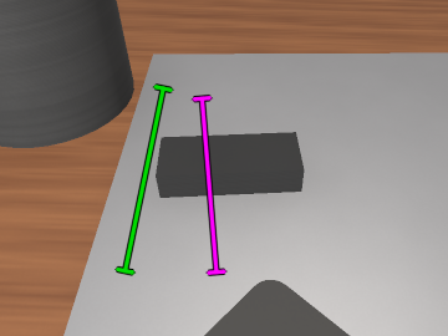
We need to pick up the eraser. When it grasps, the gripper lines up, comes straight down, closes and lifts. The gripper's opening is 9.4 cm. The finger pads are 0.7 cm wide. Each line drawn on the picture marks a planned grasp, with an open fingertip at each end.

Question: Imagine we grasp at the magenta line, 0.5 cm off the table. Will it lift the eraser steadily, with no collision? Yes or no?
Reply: Yes
